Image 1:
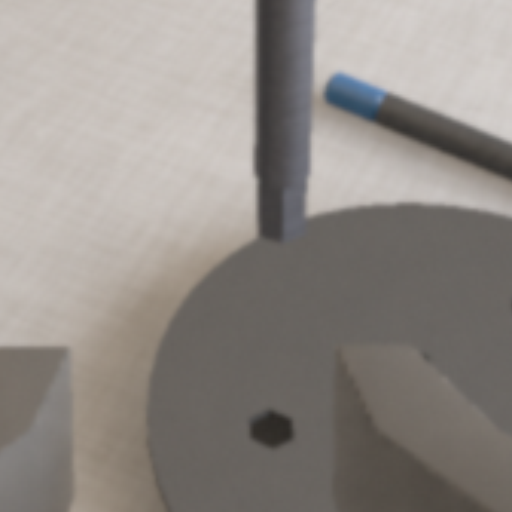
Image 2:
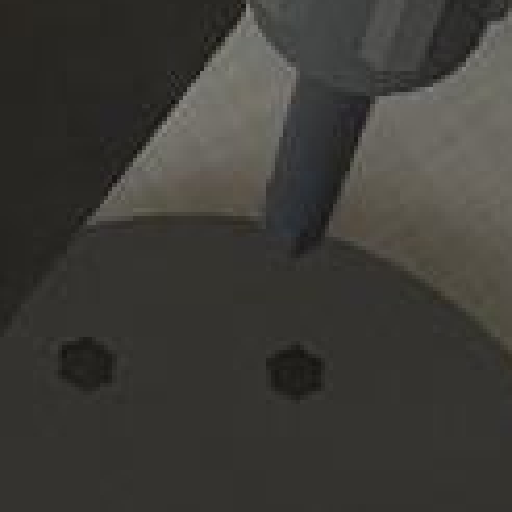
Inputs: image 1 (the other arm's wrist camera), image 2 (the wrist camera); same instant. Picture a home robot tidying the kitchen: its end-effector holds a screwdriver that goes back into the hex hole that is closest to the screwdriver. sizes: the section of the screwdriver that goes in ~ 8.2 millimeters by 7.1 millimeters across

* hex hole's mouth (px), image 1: [271, 428]
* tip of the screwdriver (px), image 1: [280, 229]
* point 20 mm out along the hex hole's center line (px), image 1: [283, 354]
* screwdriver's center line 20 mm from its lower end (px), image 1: [283, 112]
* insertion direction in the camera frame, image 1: [-0.05, 0.70, 0.71]
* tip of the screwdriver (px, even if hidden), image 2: [289, 230]
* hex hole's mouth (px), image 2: [296, 372]
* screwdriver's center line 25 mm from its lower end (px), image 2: [317, 147]
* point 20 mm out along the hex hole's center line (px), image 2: [290, 330]
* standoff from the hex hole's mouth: 48.8 mm
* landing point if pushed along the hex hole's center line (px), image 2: [304, 352]
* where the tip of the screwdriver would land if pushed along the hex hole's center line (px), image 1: [252, 431]
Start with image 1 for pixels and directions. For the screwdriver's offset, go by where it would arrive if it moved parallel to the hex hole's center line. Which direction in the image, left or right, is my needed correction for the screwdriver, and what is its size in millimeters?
Right, 3.2 mm
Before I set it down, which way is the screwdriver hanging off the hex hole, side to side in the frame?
Left
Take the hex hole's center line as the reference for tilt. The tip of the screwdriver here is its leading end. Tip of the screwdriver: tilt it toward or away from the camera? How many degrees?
Away, 7°
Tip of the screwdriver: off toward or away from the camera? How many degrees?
Toward, 7°
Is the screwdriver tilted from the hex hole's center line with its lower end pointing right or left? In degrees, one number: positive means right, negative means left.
+6
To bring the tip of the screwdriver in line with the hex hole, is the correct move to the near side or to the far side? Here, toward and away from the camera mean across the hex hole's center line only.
far side
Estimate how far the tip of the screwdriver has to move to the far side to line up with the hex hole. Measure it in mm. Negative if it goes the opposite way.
+1.2
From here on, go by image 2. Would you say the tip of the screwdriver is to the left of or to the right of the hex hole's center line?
right
